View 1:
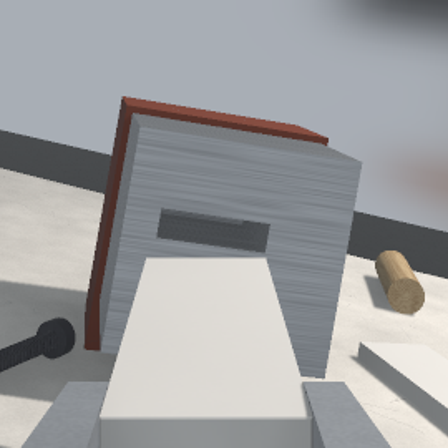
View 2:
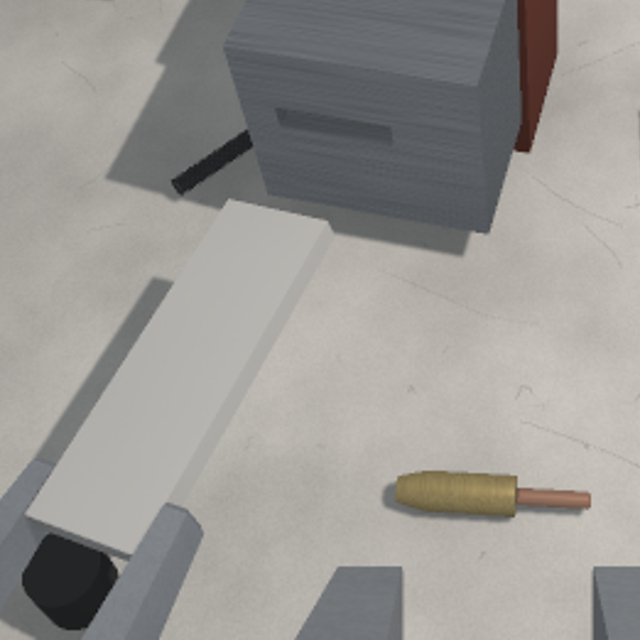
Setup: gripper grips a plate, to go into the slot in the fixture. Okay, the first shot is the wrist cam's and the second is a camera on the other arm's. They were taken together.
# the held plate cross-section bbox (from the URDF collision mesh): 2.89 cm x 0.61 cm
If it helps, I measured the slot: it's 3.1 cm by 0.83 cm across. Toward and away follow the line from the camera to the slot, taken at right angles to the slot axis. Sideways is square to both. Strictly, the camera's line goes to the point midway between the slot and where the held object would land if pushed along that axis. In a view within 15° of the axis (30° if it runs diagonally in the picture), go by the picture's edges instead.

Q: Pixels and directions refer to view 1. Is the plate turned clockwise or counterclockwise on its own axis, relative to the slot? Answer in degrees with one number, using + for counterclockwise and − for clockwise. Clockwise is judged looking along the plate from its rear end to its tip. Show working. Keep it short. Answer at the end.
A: Across its tip, its midline runs from (146, 270) to (265, 270)
Matched to the slot, that would run from (147, 260) to (264, 280)
So it's rolled about 10° counterclockwise
Final answer: 10
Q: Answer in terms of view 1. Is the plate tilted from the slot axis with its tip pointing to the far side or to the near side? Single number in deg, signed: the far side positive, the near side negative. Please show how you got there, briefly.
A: Tip at (206, 270)
50 mm back along its center line: (206, 346)
If it were straight, that would be at (246, 350)
The difference has a component of 23.6 px to the near side
At about 5.39 px/mm, that's 23.6 / 5.39 = 4.4 mm
Its rear end leans asin(4.4 / 50) = 5° that way, so its tip points to the far side
Final answer: 5
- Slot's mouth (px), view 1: (213, 230)
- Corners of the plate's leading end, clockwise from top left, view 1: (146, 257), (265, 257), (265, 282), (146, 282)
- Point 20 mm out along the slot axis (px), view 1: (225, 250)
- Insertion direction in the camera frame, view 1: [-0.14, -0.02, 0.99]
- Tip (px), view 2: (281, 216)
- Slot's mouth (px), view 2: (334, 126)
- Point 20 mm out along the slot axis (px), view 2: (308, 189)
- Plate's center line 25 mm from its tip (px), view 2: (230, 301)
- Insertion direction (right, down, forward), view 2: [0.23, -0.73, 0.64]
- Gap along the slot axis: 26.5 mm
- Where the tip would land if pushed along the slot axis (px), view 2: (316, 133)
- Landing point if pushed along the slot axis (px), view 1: (192, 242)
